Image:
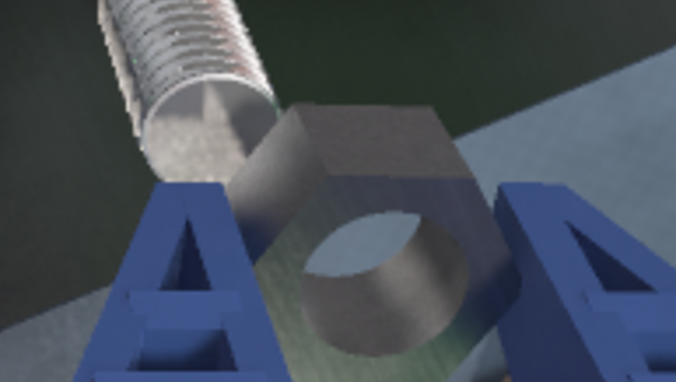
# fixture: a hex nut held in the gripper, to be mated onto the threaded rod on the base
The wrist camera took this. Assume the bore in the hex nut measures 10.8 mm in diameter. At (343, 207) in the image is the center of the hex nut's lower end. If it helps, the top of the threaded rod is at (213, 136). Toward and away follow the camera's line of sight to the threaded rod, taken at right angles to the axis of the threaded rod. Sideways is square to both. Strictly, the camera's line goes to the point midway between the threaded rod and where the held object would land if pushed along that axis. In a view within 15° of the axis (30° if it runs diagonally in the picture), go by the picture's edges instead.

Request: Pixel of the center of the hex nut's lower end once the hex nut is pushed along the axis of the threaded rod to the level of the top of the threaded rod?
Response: (328, 174)

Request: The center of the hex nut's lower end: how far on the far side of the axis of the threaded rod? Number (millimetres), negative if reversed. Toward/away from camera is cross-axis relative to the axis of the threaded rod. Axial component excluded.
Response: 6

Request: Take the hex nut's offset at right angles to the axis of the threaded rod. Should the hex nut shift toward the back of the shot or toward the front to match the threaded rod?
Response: Toward the front

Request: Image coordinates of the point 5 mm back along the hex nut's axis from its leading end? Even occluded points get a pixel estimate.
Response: (366, 252)

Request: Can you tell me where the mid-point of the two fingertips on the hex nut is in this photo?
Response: (351, 223)

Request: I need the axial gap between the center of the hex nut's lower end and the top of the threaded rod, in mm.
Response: 4 mm

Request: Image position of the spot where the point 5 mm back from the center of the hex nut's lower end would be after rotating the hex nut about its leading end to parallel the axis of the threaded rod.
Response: (363, 252)
